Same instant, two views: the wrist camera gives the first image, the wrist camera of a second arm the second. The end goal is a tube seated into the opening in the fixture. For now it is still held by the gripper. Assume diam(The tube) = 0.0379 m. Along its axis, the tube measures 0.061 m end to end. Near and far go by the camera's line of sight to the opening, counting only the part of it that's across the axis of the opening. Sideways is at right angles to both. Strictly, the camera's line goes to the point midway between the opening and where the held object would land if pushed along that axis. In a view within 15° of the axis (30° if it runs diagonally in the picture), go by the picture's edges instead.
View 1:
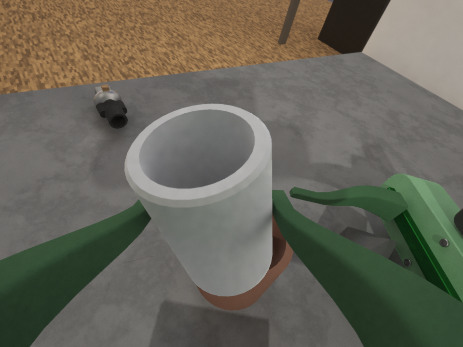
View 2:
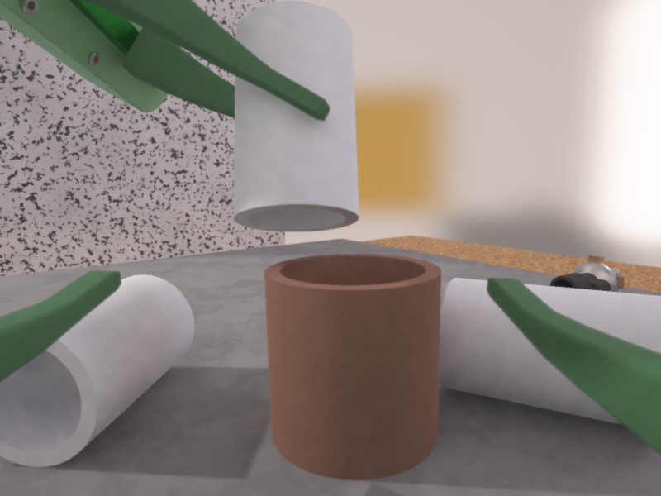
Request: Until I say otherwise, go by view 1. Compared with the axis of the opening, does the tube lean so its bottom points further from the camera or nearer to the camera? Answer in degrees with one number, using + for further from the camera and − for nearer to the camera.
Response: 7
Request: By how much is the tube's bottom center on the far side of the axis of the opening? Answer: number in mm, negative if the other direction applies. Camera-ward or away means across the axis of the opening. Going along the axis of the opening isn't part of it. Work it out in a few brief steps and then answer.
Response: View 1: bottom at (227, 249), opening at (248, 233)
View 2: bottom at (296, 220), opening at (352, 268)
Let g be the gap along the axis, d the offset away from view 1's camera, and s the offset to the right in view 1
s ≈ -5.6 mm
In view 1 it looks -10.0 mm out along the axis: 0.54 g + 0.84 d + 0.03 s = -10.0
In view 2 it looks 14.9 mm out along the axis: 0.98 g - 0.07 d - 0.19 s = 14.9
Solving: g = 12.7 mm, d = -19.9 mm
Final answer: -19.9
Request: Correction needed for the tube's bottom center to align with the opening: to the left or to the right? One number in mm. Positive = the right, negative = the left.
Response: 5.6
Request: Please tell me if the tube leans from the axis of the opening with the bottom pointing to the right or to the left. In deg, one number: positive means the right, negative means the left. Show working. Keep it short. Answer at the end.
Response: Bottom at (227, 249)
50 mm back along its center line: (204, 171)
If it were straight, that would be at (259, 172)
The difference has a component of 48.7 px to the left
At about 3.46 px/mm, that's 48.7 / 3.46 = 14.1 mm
Its tail end leans asin(14.1 / 50) = 16° that way, so its bottom points to the right
Final answer: 16
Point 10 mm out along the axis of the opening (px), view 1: (253, 223)
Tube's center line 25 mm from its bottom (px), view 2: (296, 142)
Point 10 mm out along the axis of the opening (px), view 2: (351, 233)
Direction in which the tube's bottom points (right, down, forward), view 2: [0.02, 0.99, -0.16]
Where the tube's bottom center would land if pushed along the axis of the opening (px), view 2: (298, 261)
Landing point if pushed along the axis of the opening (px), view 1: (223, 261)
